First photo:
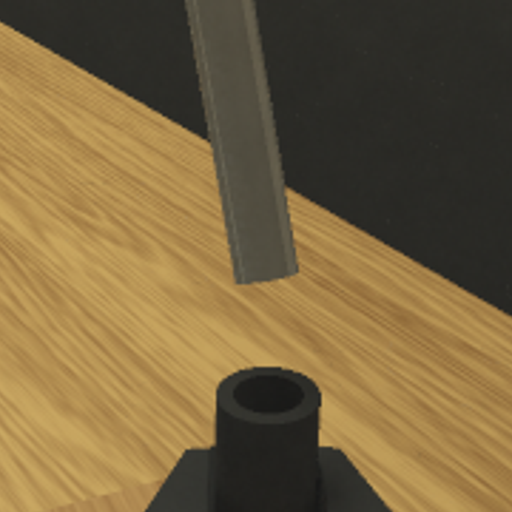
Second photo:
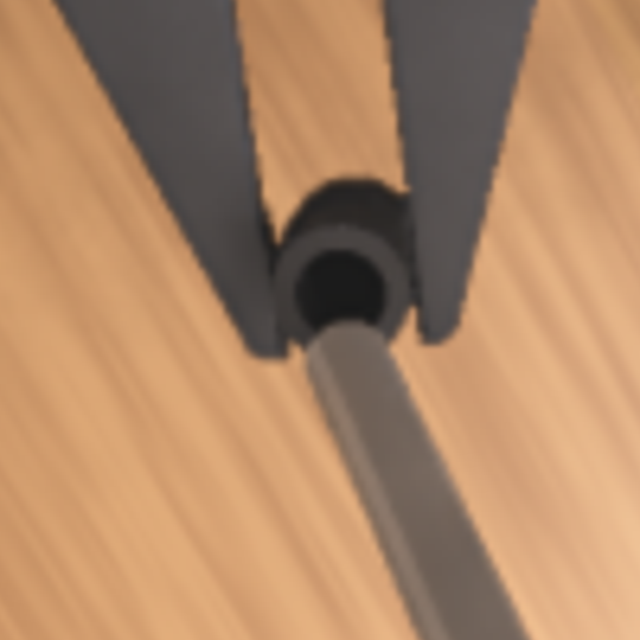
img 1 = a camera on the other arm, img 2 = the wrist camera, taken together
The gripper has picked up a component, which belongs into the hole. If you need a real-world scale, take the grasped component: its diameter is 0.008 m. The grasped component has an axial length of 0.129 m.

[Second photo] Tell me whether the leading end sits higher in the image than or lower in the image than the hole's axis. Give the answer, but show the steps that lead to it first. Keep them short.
Leading end at (347, 362), hole at (341, 295)
Gap along the axis ≈ 13.9 mm
Pushed straight in, it lands at (351, 344)
Its miss has a component of 49.4 px down in the image
Scale that way ≈ 10.48 px/mm
Offset = 49.4 / 10.48 = 4.7 mm
Final answer: Lower
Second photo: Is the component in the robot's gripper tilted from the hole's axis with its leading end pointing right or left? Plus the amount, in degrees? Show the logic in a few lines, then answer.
Leading end at (347, 362)
30 mm back along its center line: (421, 524)
If it were straight, that would be at (337, 408)
The difference has a component of 77.9 px right
At about 12.41 px/mm, that's 77.9 / 12.41 = 6.3 mm
Its back end leans asin(6.3 / 30) = 12° that way, so its leading end points left
Final answer: Left, 12°
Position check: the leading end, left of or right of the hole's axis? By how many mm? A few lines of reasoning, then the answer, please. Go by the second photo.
Leading end at (347, 362), hole at (341, 295)
Gap along the axis ≈ 13.9 mm
Pushed straight in, it lands at (351, 344)
Its miss has a component of 8.3 px right
Scale that way ≈ 10.5 px/mm
Offset = 8.3 / 10.5 = 0.8 mm
Final answer: Right, 0.8 mm
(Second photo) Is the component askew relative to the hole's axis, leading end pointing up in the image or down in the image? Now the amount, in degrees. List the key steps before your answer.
Leading end at (347, 362)
30 mm back along its center line: (421, 524)
If it were straight, that would be at (337, 408)
The difference has a component of 122.5 px down in the image
At about 12.2 px/mm, that's 122.5 / 12.2 = 10.0 mm
Its back end leans asin(10.0 / 30) = 19° that way, so its leading end points up in the image
Final answer: Up, 19°
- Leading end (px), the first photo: (267, 277)
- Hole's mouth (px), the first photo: (268, 394)
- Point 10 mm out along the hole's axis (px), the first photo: (271, 324)
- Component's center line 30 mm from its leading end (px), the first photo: (225, 32)
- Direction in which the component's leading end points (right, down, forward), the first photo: [0.17, 0.98, 0.13]
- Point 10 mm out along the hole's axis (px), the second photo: (337, 306)
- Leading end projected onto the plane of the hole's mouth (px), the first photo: (264, 373)
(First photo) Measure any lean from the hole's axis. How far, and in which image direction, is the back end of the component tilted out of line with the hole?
12° to the left
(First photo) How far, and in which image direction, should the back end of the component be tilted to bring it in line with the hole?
12° to the right
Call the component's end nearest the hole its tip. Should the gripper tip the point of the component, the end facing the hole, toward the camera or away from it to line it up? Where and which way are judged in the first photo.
Away from it
